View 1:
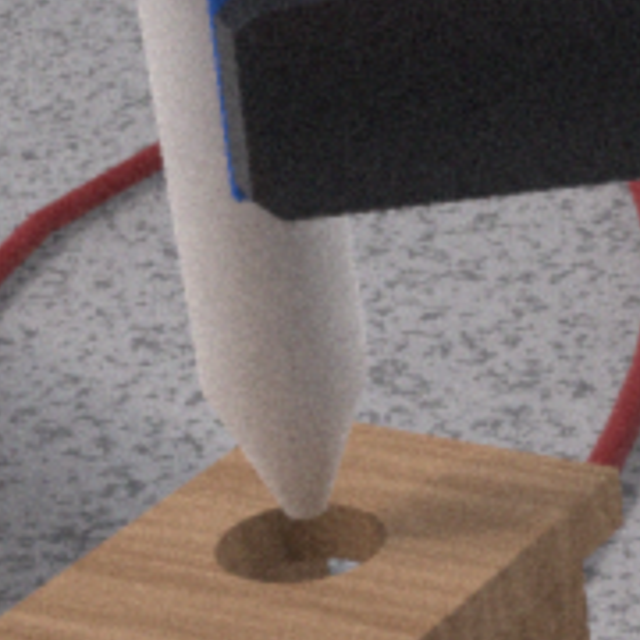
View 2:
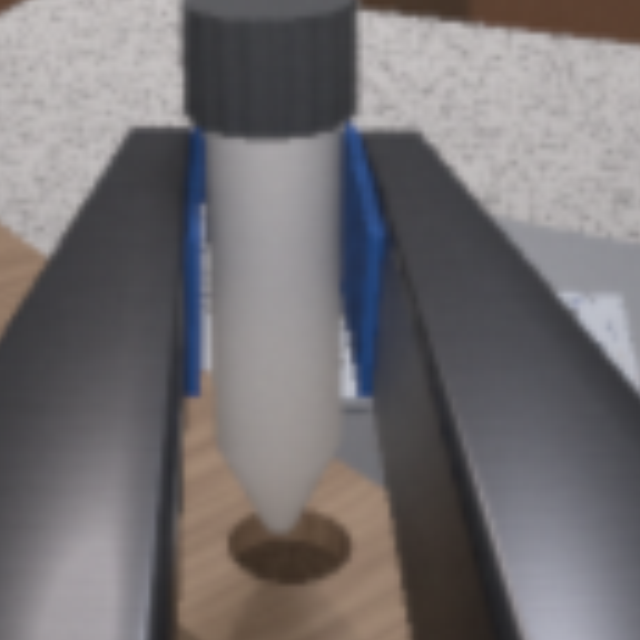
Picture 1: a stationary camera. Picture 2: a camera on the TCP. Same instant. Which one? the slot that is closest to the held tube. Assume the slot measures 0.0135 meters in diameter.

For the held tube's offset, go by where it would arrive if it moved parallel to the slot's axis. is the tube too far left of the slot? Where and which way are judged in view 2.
yes
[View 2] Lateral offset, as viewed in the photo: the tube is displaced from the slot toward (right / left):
Left
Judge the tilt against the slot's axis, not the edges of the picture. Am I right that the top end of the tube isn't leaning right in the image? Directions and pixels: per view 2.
Yes
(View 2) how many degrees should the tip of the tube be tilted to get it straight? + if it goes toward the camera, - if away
-2°
